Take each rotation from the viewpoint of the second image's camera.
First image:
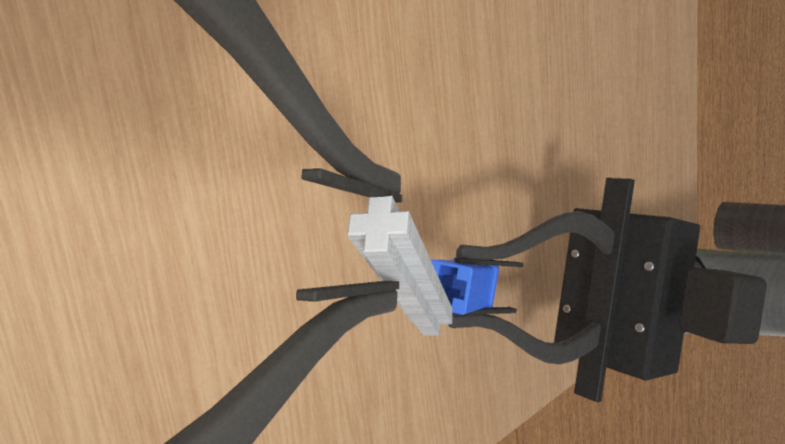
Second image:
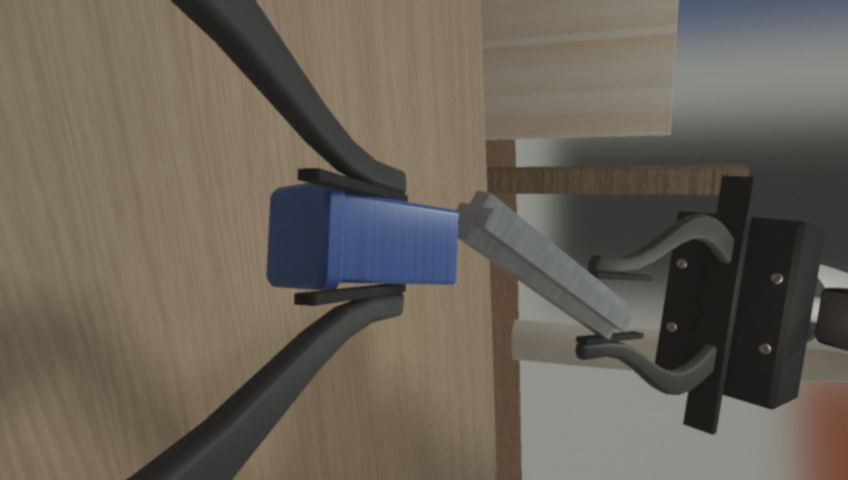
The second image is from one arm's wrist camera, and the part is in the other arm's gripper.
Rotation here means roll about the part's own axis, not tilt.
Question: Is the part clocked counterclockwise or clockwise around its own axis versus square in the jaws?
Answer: Clockwise
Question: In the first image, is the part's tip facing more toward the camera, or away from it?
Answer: Away
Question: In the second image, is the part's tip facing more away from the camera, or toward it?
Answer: Toward
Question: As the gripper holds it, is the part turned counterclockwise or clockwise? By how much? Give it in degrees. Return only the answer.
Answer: Clockwise, 3 deg
